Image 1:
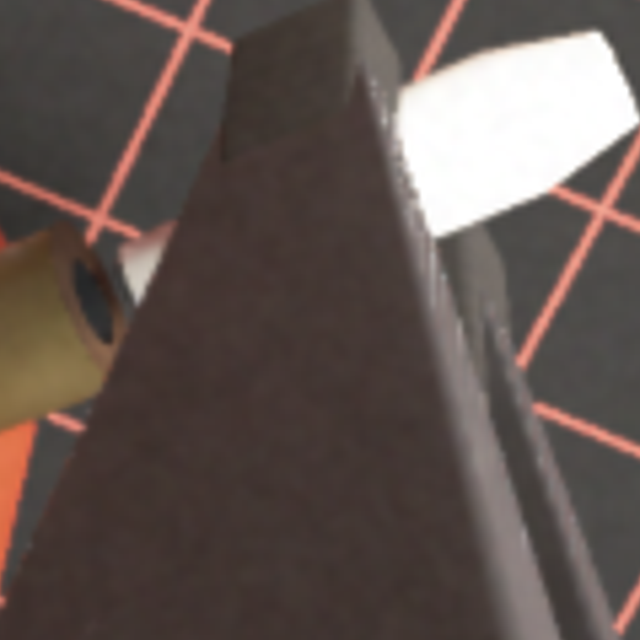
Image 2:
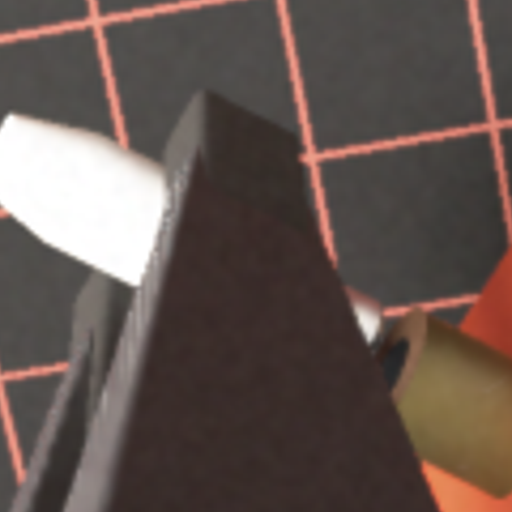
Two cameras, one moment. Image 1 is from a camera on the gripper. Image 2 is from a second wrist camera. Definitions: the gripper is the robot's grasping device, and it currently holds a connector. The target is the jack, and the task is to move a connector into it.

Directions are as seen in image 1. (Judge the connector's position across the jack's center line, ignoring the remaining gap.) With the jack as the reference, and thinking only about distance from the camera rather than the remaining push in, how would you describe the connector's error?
Further from the camera than the target
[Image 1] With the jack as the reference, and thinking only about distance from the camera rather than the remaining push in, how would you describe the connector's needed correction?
Closer to the camera
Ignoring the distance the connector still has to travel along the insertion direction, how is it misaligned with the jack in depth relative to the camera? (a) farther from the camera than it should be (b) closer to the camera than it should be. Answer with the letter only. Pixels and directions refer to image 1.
a
